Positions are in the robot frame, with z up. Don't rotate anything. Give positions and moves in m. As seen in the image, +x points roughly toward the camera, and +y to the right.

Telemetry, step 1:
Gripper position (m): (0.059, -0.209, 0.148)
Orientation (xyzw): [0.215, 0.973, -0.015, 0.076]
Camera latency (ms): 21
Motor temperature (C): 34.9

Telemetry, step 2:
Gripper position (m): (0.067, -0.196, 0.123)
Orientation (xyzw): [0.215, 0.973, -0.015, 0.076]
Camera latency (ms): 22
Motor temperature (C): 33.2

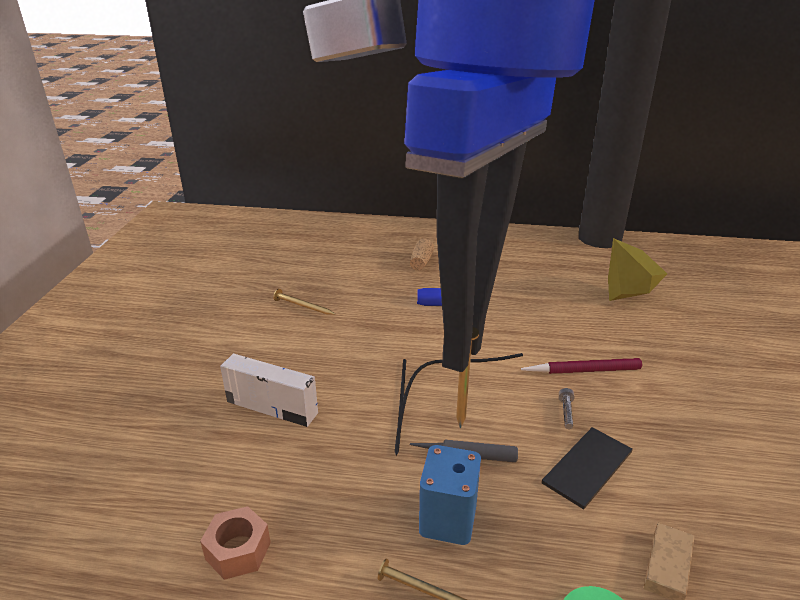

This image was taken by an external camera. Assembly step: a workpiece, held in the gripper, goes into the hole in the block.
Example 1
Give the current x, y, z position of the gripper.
(0.067, -0.196, 0.123)
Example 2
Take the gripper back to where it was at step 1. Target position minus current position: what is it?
(-0.008, -0.013, 0.025)
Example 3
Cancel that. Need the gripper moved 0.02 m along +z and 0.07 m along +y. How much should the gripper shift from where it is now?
(0.000, 0.070, 0.020)
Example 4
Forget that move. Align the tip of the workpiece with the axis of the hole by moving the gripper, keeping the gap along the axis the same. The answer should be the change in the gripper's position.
(0.001, 0.001, 0.000)
